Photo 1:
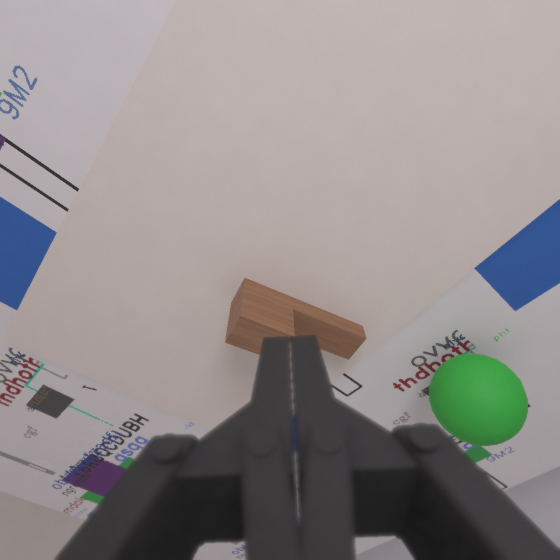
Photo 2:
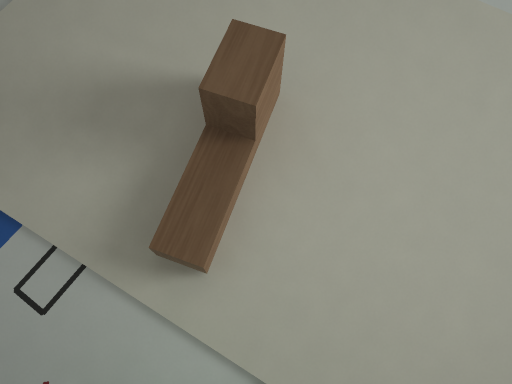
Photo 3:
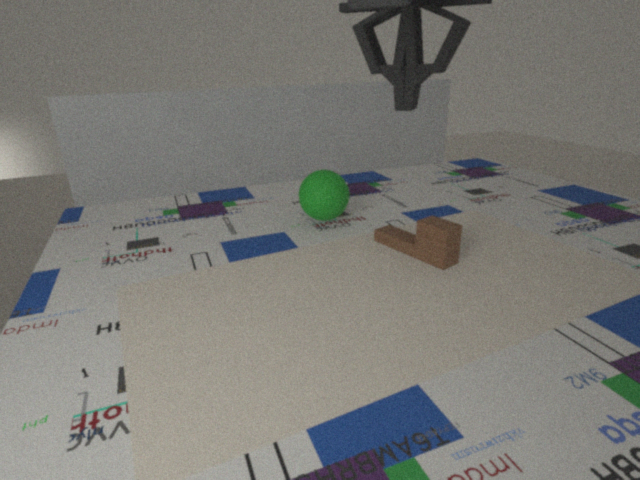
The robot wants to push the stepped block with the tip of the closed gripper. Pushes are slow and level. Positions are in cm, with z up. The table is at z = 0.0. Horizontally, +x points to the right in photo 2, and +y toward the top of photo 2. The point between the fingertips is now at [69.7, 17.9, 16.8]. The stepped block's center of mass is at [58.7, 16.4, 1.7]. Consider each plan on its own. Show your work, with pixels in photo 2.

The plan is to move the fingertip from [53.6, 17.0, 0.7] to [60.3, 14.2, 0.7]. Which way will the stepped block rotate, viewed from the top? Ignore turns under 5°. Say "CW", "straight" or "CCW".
Center of mass: [231, 128]
Path: [129, 126] to [264, 178]
Looking along the push, its line passes 1.4 cm right of the center of mass.
Pushing on the right turns it counterclockwise.
Answer: CCW

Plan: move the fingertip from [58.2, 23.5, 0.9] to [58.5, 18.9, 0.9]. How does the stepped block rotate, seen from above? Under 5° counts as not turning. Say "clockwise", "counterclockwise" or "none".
Center of mass: [231, 128]
Path: [224, 23] to [228, 93]
Looking along the push, its line passes 0.1 cm right of the center of mass.
The fingertip meets that side 61° from head-on, so it slides along it, and the force ends up left of the center of mass.
That turns it clockwise.
Answer: clockwise
